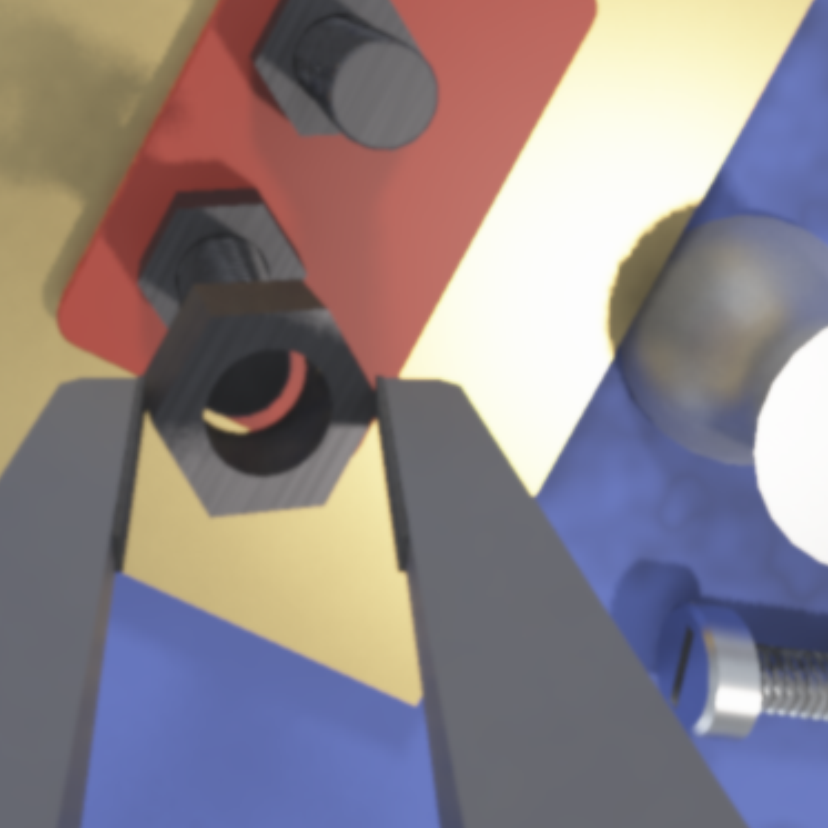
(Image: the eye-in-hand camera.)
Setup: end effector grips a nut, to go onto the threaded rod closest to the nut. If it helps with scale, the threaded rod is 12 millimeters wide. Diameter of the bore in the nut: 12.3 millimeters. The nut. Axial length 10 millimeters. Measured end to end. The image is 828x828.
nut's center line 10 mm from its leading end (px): (268, 412)
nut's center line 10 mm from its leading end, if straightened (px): (254, 414)
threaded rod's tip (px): (237, 366)
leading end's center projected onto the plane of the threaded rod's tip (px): (244, 360)
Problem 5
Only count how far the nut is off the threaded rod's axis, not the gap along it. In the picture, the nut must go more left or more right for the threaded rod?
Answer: More left
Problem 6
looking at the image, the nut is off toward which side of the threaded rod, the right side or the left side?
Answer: the right side
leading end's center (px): (246, 372)
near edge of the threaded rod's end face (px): (228, 314)
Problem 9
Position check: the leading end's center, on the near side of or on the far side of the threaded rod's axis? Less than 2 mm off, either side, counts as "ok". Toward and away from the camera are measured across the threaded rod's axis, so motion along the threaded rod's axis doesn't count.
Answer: ok
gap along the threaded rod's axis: 3.2 mm
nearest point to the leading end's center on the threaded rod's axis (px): (239, 379)
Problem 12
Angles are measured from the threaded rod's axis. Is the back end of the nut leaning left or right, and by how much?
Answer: Right, 8°
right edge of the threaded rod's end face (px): (291, 356)
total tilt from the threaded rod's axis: 8°
